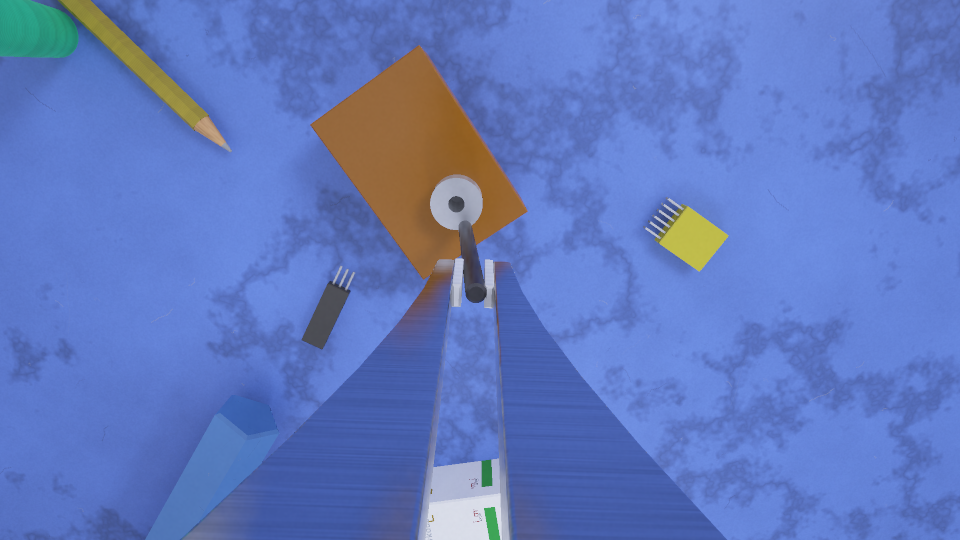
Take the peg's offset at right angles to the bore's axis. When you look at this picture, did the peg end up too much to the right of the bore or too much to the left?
right
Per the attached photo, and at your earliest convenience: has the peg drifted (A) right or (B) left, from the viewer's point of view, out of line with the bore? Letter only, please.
A
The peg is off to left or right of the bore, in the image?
Right
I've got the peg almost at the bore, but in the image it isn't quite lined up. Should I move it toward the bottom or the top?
top
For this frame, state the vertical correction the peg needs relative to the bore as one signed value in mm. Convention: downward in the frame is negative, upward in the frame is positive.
+6.3 mm
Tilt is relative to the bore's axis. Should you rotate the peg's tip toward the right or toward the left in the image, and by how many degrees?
Toward the right, 3°
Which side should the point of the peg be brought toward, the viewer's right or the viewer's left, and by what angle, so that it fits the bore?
The viewer's right, 3°
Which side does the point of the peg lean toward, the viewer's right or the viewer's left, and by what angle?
The viewer's left, 3°
